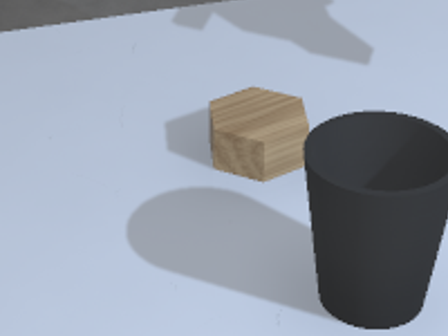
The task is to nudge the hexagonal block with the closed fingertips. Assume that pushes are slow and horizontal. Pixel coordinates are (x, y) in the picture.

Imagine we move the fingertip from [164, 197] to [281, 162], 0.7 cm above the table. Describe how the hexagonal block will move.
It slides, and turns counterclockwise by about 30° (seen from above).
